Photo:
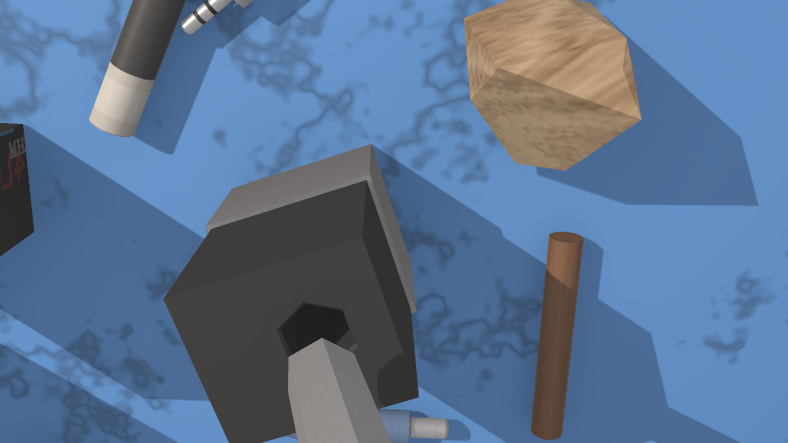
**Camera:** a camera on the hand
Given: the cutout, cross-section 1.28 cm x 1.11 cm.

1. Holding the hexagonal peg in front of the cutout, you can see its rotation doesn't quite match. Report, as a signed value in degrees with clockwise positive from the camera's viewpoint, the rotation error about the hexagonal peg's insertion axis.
+21 degrees
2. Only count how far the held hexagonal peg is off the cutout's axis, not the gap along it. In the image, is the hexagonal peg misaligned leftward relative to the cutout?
No
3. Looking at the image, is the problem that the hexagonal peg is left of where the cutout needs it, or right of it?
It's right of it.
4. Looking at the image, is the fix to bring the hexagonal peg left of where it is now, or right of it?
The fix is to bring it left.
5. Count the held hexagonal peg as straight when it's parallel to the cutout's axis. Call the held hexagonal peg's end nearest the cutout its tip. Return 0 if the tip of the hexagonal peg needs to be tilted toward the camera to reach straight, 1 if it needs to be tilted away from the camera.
0
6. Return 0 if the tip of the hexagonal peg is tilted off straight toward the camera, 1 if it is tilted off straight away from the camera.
1
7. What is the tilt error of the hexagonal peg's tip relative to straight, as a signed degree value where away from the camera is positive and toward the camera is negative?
+5°
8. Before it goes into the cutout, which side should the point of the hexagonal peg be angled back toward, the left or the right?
It should be angled back toward the right.
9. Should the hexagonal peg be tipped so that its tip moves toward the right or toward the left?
Its tip should move toward the right.
